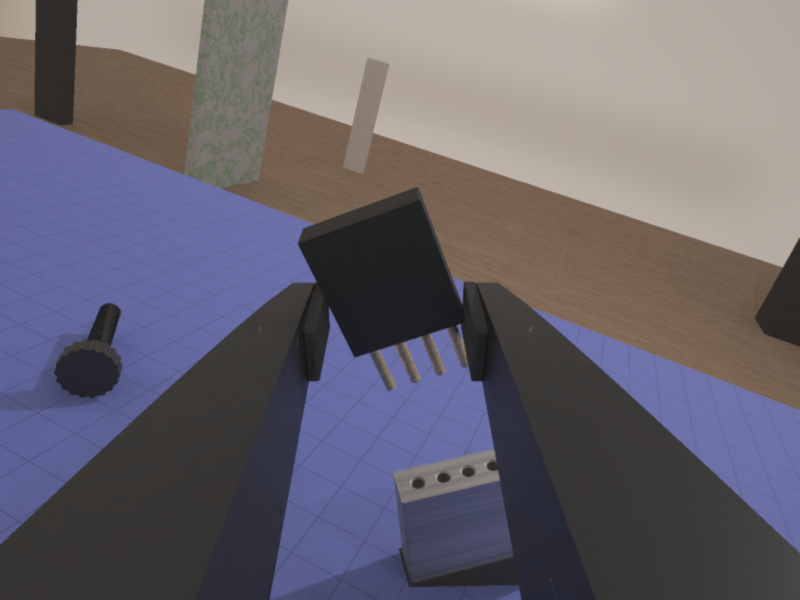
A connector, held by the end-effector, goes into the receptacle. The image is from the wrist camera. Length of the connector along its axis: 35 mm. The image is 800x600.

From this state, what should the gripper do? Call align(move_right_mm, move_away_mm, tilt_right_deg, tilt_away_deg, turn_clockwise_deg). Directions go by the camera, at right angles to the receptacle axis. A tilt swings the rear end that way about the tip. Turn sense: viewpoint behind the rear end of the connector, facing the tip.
align(4.1, -7.2, 16, 1, -12)

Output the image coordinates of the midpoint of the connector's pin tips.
(428, 375)

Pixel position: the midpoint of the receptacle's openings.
(455, 473)

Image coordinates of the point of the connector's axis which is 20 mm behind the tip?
(391, 290)

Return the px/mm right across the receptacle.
5.1

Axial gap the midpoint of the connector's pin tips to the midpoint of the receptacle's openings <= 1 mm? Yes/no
No

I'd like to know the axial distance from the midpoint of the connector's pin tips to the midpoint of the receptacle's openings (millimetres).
18.4

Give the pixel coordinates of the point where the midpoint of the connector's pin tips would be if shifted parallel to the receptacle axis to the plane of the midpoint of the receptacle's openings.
(433, 448)
